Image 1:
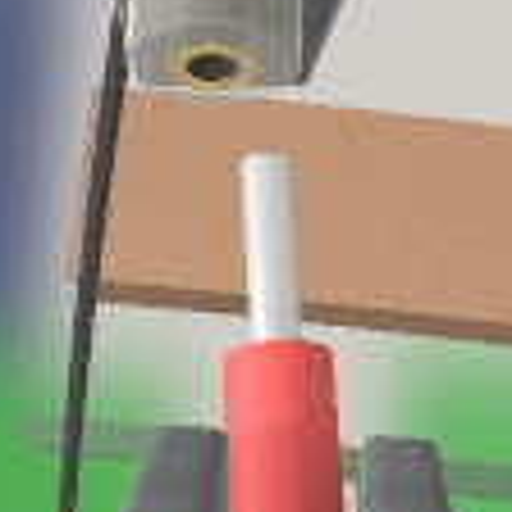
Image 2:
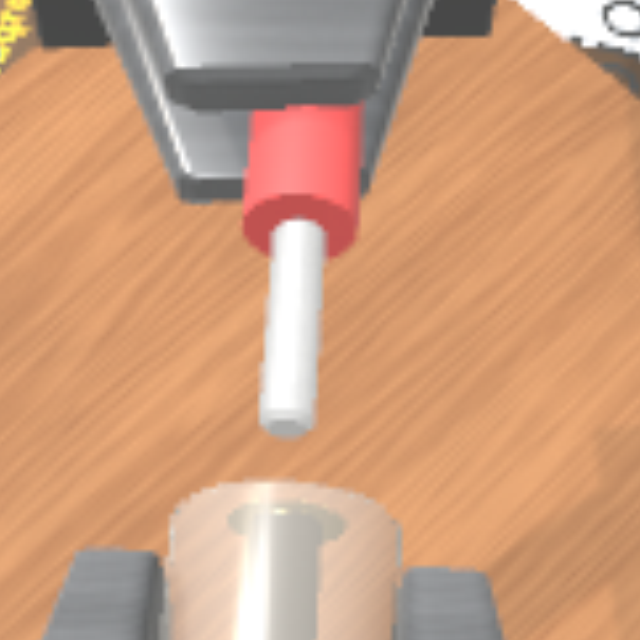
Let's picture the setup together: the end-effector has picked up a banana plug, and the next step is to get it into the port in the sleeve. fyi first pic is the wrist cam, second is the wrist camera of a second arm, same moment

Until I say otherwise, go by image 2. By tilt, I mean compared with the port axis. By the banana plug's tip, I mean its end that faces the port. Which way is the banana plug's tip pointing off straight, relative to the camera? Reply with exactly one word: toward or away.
toward

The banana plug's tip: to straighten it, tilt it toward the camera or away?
Away, by 4°.

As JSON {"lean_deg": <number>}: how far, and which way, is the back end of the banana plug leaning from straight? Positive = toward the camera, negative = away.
{"lean_deg": -4}

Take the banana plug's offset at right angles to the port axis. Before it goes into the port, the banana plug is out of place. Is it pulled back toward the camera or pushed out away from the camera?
Pushed out
